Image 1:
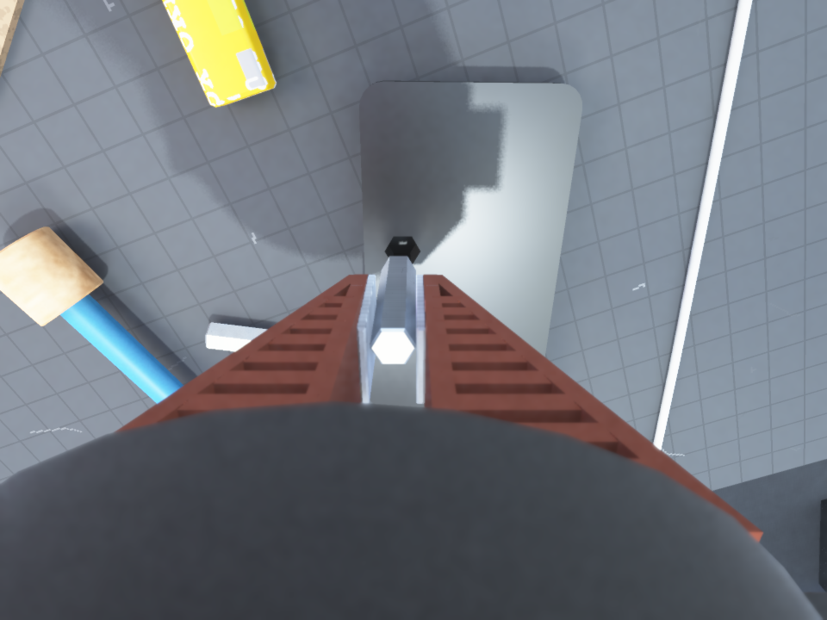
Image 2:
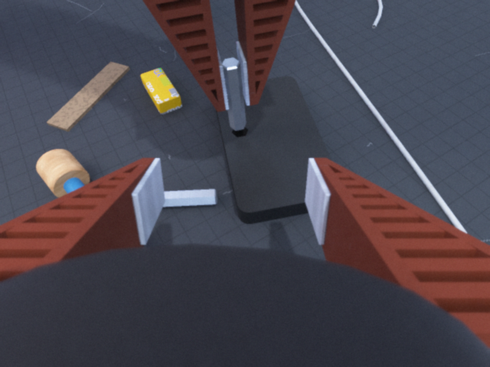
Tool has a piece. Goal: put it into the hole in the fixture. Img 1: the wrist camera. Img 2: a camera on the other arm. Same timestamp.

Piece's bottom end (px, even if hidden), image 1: [398, 269]
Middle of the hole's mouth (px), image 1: [402, 251]
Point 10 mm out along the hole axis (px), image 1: [403, 263]
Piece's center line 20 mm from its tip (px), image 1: [396, 298]
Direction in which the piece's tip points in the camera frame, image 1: [0.00, -0.44, 0.90]
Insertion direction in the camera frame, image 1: [-0.04, -0.44, 0.90]
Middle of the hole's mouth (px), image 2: [240, 131]
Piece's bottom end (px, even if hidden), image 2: [238, 125]
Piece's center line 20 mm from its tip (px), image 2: [235, 100]
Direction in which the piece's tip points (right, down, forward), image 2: [0.07, 0.56, 0.82]
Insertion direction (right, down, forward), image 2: [0.02, 0.57, 0.82]
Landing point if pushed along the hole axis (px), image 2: [238, 134]
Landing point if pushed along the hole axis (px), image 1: [398, 259]
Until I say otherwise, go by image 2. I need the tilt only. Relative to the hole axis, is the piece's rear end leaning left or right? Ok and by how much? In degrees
2 deg left
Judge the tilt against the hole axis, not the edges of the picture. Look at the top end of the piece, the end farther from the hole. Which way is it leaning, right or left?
Left
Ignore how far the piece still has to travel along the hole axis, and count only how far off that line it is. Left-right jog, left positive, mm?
-0.9 mm
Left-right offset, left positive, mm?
0.9 mm
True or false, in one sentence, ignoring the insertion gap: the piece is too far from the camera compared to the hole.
False, it is not too far from the camera.
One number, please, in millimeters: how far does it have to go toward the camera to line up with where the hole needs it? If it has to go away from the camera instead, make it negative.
-2.9 mm
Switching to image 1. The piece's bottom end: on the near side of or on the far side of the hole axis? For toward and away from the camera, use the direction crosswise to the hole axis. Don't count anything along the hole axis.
Far side
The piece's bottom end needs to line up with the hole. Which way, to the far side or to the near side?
Near side
